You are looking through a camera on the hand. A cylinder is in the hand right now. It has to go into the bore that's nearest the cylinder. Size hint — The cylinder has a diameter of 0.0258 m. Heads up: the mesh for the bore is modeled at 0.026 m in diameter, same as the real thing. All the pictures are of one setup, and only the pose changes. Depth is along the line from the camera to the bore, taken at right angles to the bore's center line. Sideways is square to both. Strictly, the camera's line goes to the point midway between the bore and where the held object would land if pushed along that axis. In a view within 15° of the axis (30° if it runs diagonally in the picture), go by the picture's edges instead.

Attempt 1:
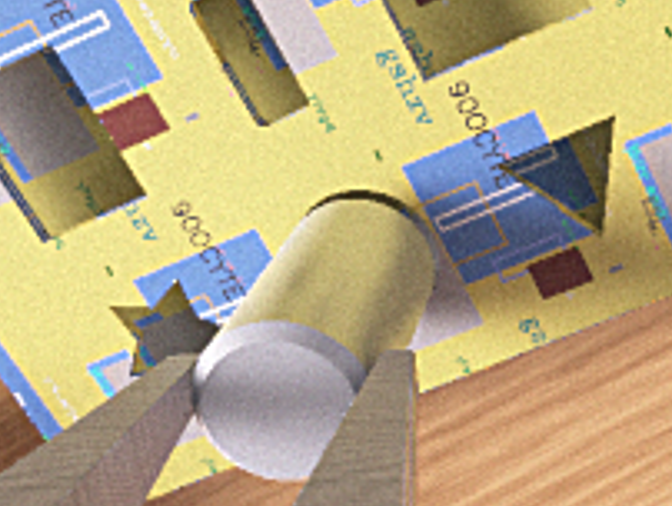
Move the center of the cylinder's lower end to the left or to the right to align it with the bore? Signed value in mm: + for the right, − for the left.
0.0
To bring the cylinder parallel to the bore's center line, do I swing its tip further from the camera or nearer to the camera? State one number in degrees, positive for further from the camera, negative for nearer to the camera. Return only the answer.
0
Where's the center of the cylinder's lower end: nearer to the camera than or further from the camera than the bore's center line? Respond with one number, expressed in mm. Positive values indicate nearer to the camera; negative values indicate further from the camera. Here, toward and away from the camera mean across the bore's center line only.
0.0
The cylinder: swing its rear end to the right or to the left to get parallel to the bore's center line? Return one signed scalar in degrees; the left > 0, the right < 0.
0

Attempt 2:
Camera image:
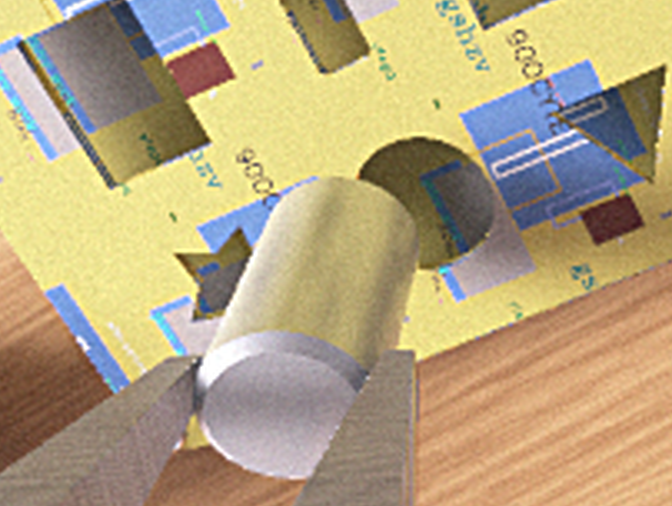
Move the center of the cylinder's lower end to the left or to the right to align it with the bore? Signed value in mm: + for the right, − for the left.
9.0
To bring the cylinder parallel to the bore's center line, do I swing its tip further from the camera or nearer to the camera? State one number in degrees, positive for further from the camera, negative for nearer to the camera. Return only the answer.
4
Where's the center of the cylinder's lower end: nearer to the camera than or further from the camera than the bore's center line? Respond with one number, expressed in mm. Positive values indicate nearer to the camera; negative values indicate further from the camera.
-7.4
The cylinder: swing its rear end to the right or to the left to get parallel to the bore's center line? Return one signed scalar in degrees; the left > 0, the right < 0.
7

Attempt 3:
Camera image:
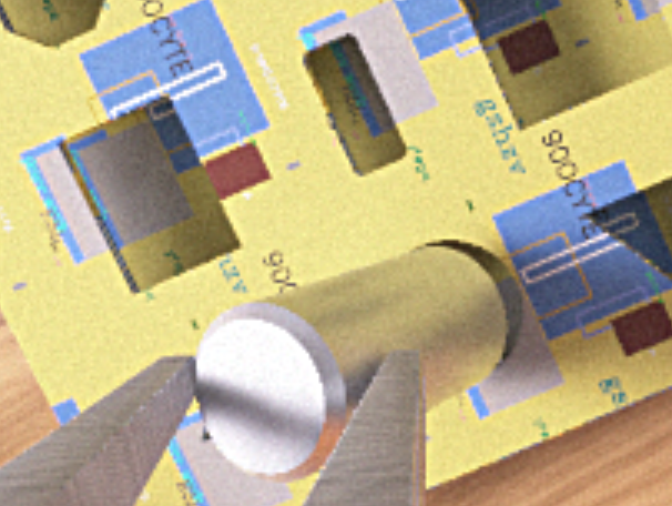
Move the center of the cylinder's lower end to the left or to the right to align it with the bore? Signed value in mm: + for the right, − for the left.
0.0
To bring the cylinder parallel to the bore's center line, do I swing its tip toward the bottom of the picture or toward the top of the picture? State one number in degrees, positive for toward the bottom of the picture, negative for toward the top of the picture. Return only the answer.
1
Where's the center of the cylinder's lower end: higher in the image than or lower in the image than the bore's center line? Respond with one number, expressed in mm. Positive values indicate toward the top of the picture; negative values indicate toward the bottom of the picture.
-0.1
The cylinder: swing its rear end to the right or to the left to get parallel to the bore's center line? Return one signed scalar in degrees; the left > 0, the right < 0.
-21
